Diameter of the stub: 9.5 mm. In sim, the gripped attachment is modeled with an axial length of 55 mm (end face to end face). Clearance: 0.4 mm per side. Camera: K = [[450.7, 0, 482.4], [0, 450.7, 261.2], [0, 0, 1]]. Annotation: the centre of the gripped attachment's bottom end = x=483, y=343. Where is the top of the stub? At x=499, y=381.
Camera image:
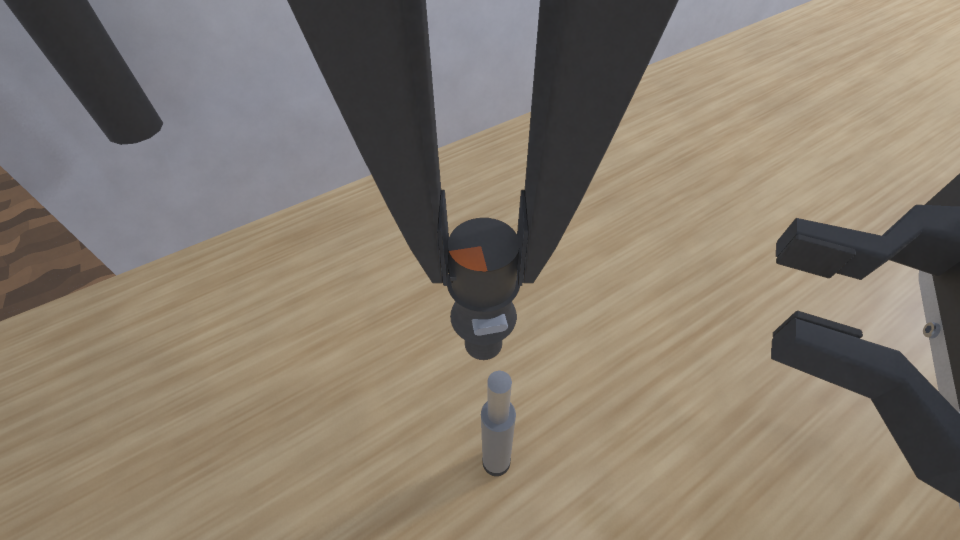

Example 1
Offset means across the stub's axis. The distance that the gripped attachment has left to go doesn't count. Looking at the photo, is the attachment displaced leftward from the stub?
Yes
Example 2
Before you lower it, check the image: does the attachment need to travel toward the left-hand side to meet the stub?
No
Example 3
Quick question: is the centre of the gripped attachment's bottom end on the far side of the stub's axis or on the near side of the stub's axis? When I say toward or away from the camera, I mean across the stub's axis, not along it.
far side
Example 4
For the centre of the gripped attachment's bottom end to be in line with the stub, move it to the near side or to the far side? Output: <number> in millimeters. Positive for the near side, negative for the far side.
6.7
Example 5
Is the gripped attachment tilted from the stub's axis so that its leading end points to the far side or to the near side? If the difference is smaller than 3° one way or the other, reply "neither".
neither
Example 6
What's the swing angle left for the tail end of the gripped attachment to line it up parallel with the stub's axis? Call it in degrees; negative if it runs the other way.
1
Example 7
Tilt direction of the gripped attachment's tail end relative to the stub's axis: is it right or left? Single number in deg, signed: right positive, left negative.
1
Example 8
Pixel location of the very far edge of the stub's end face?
x=499, y=370
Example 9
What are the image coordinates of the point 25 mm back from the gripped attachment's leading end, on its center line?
x=483, y=305
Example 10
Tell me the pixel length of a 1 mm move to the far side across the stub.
2.4
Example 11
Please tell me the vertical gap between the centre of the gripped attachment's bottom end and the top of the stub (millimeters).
18.0 mm
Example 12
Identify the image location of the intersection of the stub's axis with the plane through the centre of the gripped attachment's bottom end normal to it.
x=500, y=360
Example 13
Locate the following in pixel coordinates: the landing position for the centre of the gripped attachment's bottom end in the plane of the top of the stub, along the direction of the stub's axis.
x=483, y=365
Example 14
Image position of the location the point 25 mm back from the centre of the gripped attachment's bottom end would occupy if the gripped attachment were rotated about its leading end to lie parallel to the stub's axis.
x=482, y=305
